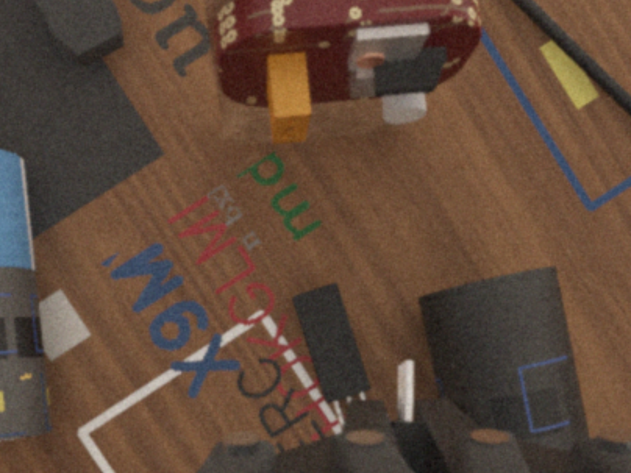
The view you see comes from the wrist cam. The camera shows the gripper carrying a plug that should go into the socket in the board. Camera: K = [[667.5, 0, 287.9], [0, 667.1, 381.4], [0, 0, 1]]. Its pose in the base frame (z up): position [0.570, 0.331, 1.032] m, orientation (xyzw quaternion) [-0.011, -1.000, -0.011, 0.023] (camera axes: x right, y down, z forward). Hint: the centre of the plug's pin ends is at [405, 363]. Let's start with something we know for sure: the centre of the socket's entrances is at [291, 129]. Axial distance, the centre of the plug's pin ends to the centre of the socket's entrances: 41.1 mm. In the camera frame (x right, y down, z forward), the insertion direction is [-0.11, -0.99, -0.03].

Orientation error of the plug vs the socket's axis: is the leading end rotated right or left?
Right
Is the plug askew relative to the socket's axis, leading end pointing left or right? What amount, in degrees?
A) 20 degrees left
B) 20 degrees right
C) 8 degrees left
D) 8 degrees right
D
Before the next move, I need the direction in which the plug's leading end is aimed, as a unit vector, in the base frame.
[-0.06, -0.99, -0.08]
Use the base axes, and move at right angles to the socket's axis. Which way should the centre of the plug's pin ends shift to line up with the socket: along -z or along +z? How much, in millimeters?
-z, 13.3 mm
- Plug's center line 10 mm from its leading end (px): [404, 429]
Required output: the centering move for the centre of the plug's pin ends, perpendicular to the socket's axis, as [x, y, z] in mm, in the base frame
[12.5, 1.0, -13.3]
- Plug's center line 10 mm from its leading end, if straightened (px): [412, 428]
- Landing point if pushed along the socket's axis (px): [378, 91]
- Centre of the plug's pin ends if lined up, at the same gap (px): [316, 371]
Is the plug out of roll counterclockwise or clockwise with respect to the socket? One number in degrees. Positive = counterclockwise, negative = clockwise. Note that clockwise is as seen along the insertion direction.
4
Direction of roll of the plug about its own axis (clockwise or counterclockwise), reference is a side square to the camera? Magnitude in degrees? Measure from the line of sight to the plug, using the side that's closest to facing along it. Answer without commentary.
Clockwise, 8 degrees
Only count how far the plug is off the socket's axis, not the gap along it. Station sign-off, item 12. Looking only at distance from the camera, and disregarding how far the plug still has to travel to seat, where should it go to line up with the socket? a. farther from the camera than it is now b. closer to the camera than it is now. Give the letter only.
a
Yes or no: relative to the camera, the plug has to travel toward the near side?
No
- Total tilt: 10 degrees
